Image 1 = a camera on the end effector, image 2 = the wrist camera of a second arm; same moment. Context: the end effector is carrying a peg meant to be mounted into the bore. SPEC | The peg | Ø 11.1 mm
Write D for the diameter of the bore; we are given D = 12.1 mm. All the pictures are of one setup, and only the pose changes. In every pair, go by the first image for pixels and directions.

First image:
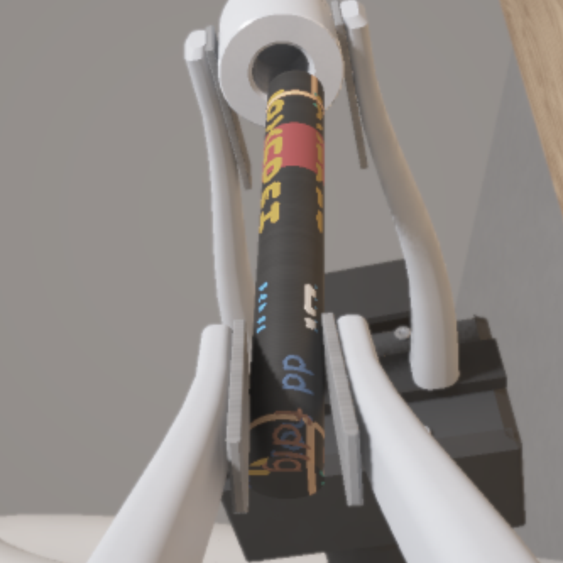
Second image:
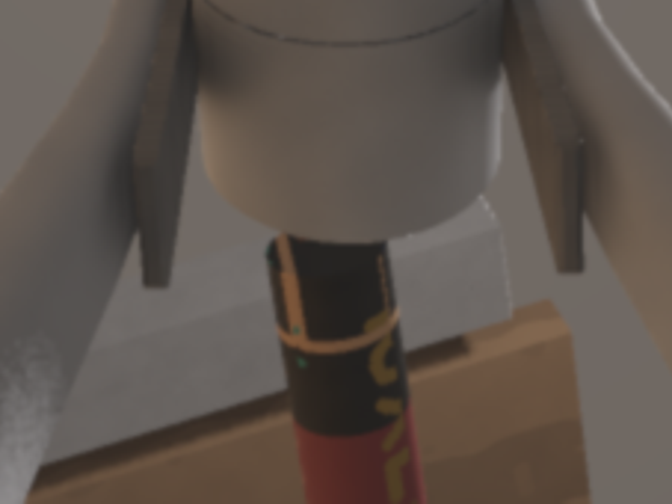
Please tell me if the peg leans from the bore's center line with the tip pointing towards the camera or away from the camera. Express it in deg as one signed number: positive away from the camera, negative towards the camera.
-14

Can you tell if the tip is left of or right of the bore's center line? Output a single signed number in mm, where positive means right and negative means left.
2.4

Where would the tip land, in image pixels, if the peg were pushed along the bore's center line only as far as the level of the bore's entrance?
(293,72)

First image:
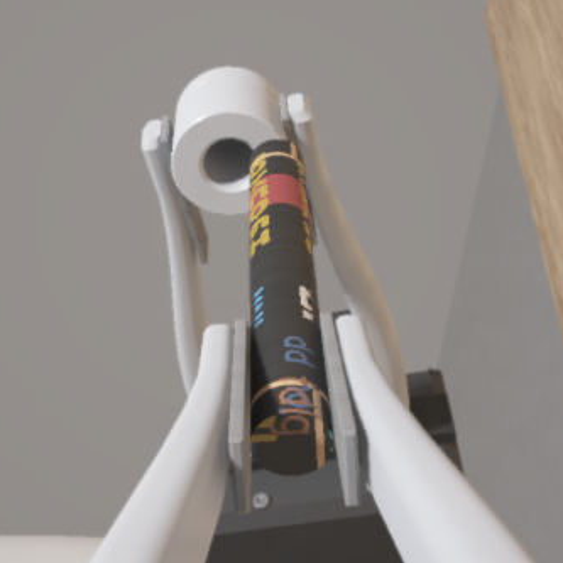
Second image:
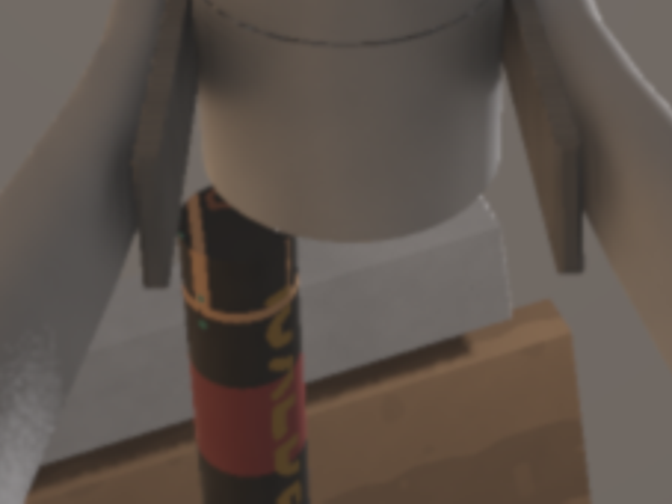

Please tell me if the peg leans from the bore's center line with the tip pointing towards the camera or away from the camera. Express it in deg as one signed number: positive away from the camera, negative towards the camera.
1

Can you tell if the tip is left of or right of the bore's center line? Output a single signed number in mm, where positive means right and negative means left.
9.8

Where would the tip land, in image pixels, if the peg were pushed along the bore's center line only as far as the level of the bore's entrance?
(274,139)
